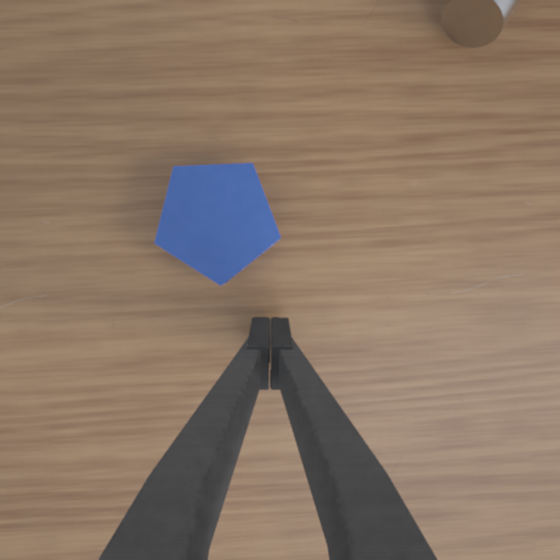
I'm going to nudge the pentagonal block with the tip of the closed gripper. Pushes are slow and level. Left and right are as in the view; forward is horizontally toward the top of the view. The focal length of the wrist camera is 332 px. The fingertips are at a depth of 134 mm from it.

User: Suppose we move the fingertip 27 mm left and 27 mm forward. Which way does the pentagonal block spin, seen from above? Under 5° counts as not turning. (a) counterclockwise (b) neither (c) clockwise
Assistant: c

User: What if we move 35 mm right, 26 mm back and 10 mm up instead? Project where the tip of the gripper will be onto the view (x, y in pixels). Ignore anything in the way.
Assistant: (362, 408)

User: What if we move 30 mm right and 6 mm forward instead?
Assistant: (344, 319)
